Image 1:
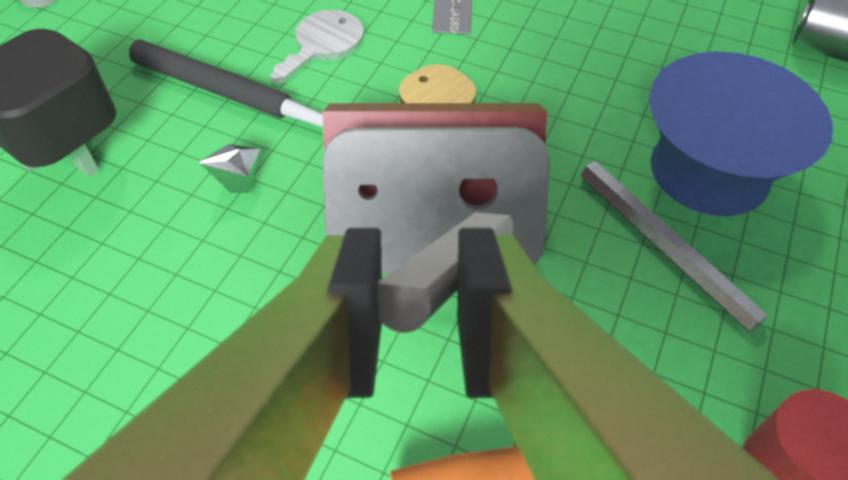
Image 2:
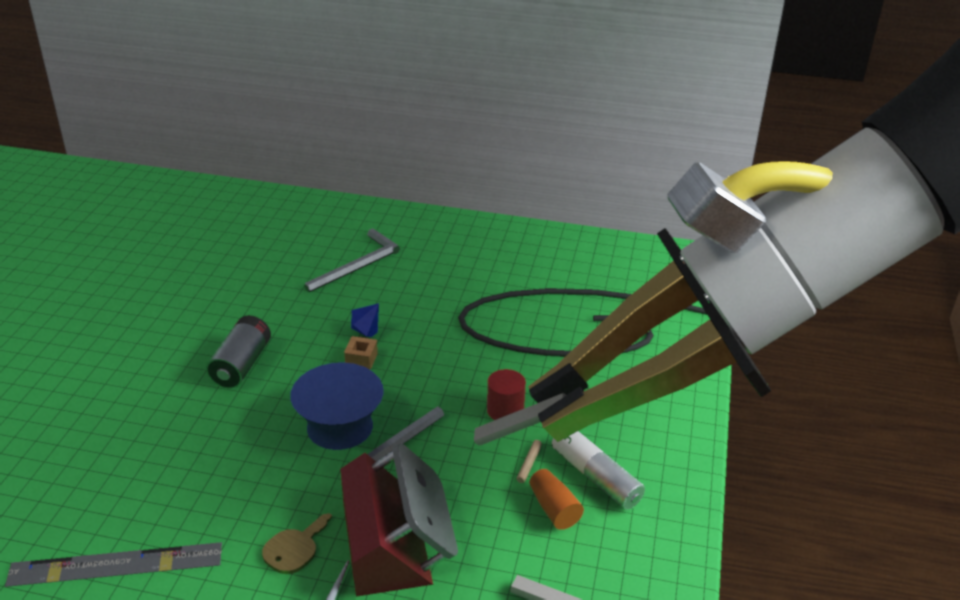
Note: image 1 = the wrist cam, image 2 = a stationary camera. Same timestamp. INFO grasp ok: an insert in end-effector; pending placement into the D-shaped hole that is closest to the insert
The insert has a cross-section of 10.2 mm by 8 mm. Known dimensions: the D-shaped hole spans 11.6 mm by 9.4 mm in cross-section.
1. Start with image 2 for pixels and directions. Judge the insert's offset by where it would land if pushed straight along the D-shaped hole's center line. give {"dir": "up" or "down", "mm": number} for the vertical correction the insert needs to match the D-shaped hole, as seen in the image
{"dir": "down", "mm": 1.8}
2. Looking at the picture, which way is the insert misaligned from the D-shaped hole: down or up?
Up
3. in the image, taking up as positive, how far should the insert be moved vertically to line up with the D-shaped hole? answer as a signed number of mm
-1.8 mm
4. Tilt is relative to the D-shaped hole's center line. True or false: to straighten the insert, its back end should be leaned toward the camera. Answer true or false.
false
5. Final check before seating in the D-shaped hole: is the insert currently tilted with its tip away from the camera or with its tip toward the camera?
It is tilted with its tip 18° away from the camera.
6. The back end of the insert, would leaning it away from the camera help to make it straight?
Yes
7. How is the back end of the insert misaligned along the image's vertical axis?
Tilted down
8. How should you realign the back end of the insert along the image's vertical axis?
Tilt it up
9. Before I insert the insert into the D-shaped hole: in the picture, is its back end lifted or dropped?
Dropped
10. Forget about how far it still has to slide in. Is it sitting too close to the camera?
Yes
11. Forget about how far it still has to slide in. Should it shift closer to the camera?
No
